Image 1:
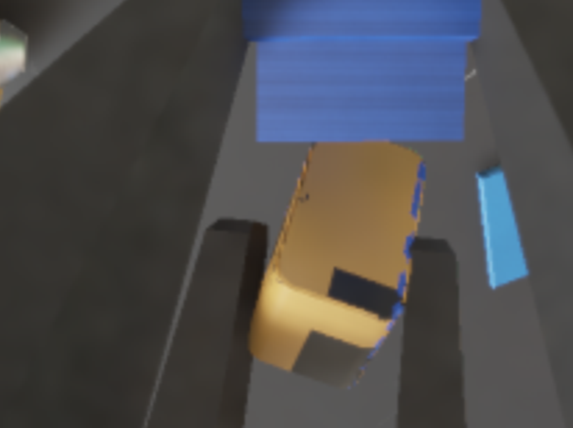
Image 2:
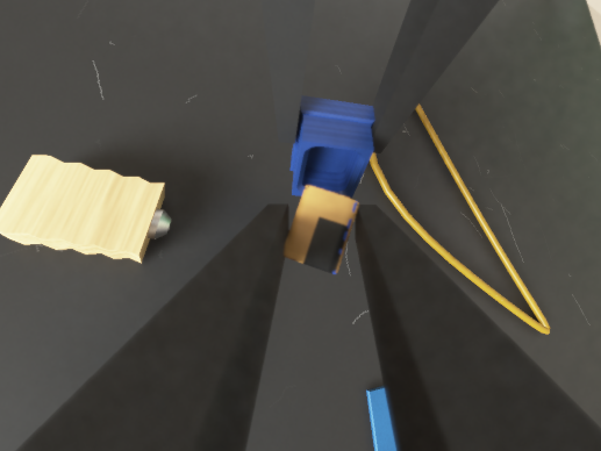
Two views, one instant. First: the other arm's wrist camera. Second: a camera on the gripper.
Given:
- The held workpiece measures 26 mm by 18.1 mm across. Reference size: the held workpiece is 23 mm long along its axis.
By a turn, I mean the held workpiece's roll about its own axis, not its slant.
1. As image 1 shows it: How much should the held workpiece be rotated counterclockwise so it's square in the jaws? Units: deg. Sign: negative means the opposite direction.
4
